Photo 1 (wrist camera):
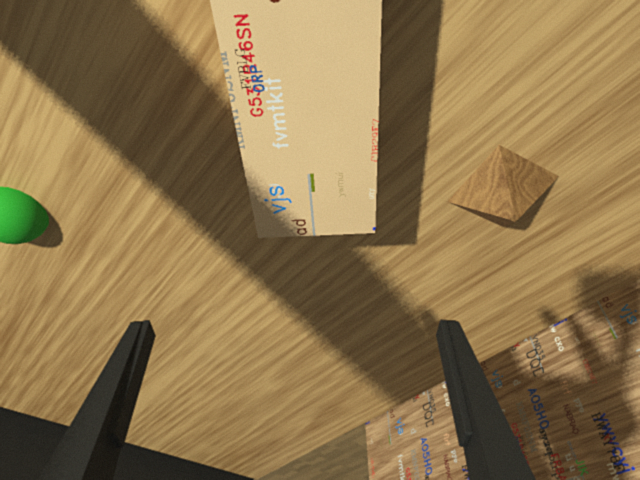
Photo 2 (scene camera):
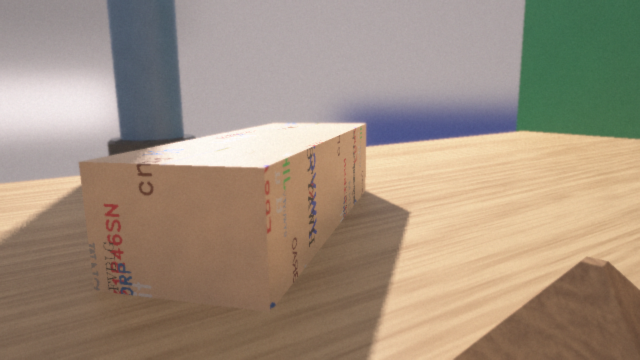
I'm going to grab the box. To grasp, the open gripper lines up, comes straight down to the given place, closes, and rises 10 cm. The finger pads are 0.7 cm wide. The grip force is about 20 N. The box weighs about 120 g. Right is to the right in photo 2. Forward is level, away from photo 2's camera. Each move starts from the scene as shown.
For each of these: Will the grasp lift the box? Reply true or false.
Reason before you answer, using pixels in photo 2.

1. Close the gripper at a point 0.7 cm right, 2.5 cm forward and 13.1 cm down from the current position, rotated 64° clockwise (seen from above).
Open fingertips: (278, 157) and (285, 182)
Their height above the table: 2.6 cm
Way in: a finger hits the box at (291, 143).
Answer: false

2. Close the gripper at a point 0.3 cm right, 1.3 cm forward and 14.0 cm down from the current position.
Open fingertips: (203, 186) and (345, 195)
Their height above the table: 1.7 cm
Way in: clear.
The fingers overlap it by 2.7 cm from their tips.
Width at the pads: 6.3 cm
Once gripped, the pads press on it head-on.
Weight: about 120 g
Center of mass: (272, 181), 0.0 cm horizontally from the middle of where it's gripped
The pads can hold that.
Answer: true

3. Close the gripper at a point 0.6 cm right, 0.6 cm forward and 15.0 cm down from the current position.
Open fingertips: (208, 208) and (354, 219)
Their height above the table: 0.7 cm
Way in: clear.
The fingers overlap it by 3.7 cm from their tips.
Width at the pads: 6.3 cm
Once gripped, the pads press on it head-on.
Weight: about 120 g
Center of mass: (272, 181), 0.6 cm horizontally from the middle of where it's gripped
The pads can hold that.
Answer: true

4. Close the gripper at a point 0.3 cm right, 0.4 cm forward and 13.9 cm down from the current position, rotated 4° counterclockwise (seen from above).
Open fingertips: (196, 189) and (348, 195)
Their height above the table: 1.8 cm
Way in: clear.
The fingers overlap it by 2.6 cm from their tips.
Width at the pads: 6.3 cm
Once gripped, the pads press on it head-on.
Weight: about 120 g
Center of mass: (272, 181), 0.9 cm horizontally from the middle of where it's gripped
The pads can hold that.
Answer: true

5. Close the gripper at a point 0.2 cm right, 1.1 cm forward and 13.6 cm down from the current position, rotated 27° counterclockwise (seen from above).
Open fingertips: (187, 187) and (345, 180)
Their height above the table: 2.1 cm
Way in: clear.
The fingers overlap it by 2.3 cm from their tips.
Width at the pads: 7.1 cm
Once gripped, the pads press on it about 25° from head-on.
Weight: about 120 g
Center of mass: (272, 181), 0.1 cm horizontally from the middle of where it's gripped
The pads can hold that.
Answer: true

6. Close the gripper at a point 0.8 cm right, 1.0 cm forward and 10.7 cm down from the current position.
Open fingertips: (208, 123) and (357, 124)
Their height above the table: 5.0 cm
Way in: clear.
Between the pads: nothing. They close 0.6 cm short of it.
Answer: false

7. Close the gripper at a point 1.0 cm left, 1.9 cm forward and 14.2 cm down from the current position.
Open fingertips: (182, 189) and (318, 197)
Their height above the table: 1.5 cm
Way in: a finger hits the box at (320, 137).
Answer: false

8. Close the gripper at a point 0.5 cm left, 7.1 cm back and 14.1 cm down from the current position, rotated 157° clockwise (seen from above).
Open fingertips: (88, 259) and (339, 247)
Their height above the table: 1.6 cm
Way in: clear.
The fingers overlap it by 2.8 cm from their tips.
They meet a corner or a slope.
That's too steep for friction to hold.
Answer: false
